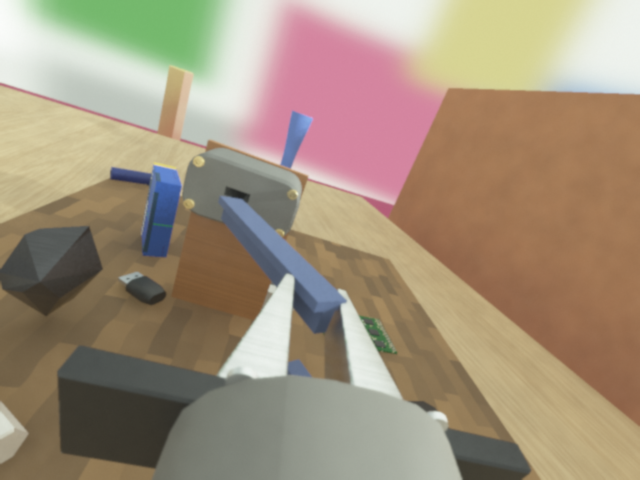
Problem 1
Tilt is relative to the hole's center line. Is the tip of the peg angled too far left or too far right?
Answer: Too far left

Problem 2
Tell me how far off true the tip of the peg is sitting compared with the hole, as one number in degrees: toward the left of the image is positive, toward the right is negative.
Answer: 31.5°

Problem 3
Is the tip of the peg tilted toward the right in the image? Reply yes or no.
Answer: no

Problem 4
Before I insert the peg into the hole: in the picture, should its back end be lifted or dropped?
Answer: Lifted

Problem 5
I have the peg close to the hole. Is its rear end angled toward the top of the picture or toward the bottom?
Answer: Bottom

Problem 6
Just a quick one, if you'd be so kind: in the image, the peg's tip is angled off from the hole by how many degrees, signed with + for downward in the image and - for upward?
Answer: -9.1°
